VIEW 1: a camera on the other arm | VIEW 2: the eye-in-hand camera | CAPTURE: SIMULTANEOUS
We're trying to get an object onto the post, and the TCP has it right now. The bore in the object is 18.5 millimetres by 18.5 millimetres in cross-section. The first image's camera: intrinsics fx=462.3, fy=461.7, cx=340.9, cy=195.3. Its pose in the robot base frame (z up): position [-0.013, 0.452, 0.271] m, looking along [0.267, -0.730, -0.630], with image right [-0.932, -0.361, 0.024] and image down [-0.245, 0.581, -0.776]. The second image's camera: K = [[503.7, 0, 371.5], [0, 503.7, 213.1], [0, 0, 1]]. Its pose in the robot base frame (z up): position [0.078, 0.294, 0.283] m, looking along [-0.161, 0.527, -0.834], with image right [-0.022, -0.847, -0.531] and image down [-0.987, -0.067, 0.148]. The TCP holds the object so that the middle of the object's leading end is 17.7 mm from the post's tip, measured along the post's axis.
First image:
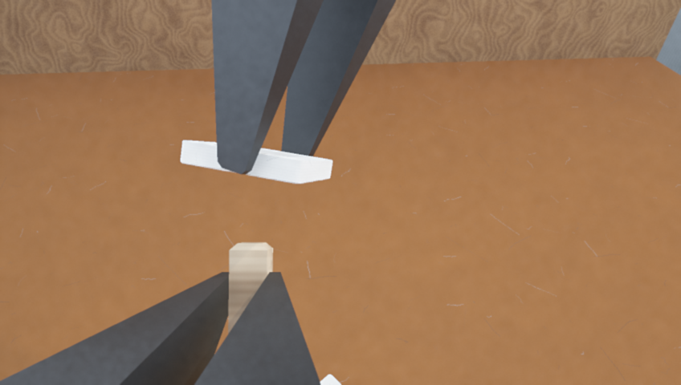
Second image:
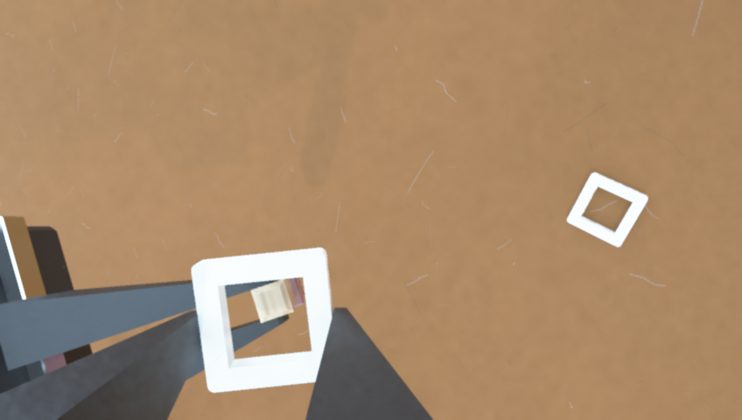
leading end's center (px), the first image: (261, 171)
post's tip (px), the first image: (252, 242)
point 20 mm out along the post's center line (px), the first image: (253, 162)
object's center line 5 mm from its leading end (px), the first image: (264, 151)
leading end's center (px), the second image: (269, 315)
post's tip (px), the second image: (272, 301)
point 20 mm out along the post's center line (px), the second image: (266, 307)
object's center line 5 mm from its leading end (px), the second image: (265, 322)
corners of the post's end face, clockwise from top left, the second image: (257, 294), (279, 287), (286, 308), (264, 315)
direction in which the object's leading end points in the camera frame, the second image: [-0.01, -0.10, 1.00]
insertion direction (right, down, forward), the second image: [-0.14, 0.11, 0.98]
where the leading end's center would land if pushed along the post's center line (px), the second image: (274, 309)
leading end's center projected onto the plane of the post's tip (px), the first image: (260, 243)

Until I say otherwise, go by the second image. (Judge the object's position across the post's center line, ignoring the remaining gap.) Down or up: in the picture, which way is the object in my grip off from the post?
down

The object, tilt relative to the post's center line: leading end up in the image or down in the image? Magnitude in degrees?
up, 11.9°

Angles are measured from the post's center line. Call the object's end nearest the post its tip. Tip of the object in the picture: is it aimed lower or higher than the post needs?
higher

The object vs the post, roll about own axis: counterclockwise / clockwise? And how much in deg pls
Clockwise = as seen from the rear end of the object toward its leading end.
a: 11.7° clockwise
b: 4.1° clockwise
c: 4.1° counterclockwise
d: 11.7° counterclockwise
a

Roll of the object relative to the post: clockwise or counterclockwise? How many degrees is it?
clockwise, 11.7°

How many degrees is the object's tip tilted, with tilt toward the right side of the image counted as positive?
6.9°

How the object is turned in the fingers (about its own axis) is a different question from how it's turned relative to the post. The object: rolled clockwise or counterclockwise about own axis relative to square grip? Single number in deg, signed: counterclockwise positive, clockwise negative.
4.8

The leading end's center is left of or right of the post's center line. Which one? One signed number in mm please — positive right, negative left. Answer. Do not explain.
1
